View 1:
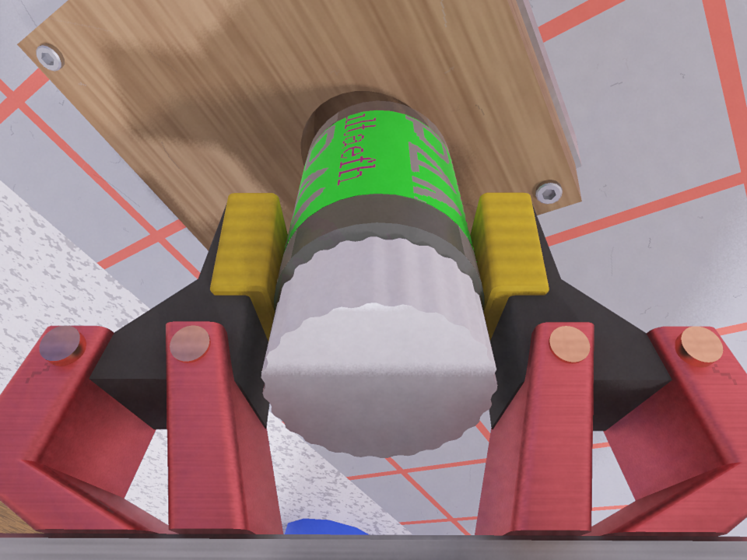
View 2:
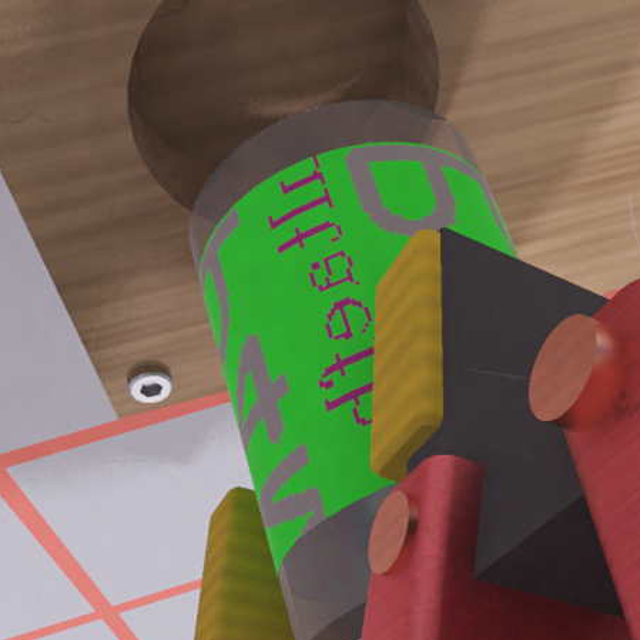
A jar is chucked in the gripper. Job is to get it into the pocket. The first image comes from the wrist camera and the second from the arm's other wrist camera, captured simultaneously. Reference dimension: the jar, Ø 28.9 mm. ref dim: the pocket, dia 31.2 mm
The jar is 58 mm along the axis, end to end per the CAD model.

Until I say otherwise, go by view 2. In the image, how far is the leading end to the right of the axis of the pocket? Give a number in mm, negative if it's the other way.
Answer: 0.2

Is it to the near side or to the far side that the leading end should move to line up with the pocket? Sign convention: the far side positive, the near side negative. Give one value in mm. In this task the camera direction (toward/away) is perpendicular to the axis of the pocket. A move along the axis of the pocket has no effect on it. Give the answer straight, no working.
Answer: -5.4

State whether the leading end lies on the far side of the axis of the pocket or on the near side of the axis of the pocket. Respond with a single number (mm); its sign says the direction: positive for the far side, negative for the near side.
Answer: 5.4

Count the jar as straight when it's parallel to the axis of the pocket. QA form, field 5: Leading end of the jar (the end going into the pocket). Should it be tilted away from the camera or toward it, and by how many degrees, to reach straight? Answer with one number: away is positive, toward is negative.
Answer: 11°
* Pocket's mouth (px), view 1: [368, 159]
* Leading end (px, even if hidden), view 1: [378, 167]
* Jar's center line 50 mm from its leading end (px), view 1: [379, 344]
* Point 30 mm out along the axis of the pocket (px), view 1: [338, 244]
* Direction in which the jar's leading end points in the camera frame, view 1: [0.01, -0.62, 0.78]
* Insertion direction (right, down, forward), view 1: [0.18, -0.68, 0.71]
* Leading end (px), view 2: [332, 202]
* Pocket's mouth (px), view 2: [289, 104]
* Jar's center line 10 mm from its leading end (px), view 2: [360, 284]
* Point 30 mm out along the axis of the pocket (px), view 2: [373, 312]
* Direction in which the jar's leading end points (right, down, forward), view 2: [-0.29, -0.89, 0.36]
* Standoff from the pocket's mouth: 9.2 mm
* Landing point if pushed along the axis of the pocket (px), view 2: [309, 147]
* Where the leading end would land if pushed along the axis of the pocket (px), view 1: [386, 145]
